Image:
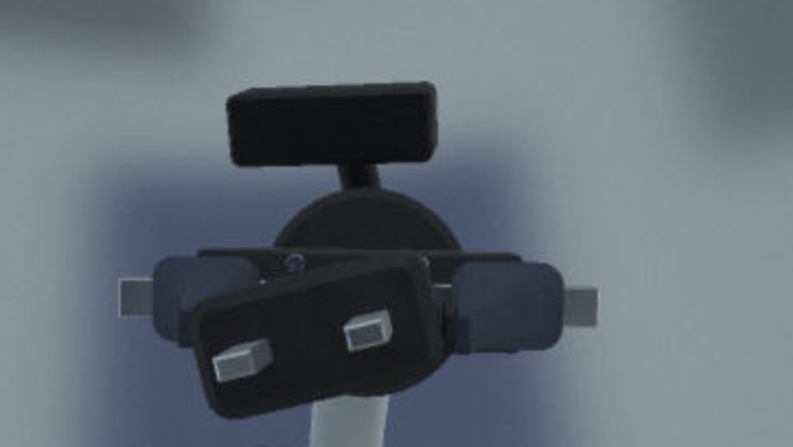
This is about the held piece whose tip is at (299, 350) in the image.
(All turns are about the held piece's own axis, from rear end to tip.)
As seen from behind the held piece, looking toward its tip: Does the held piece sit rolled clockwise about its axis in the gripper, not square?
Yes

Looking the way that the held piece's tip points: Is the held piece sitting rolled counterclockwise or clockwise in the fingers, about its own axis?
Clockwise

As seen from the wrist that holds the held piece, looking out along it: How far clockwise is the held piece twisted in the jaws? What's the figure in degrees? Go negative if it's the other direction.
15

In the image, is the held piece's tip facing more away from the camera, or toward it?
Toward
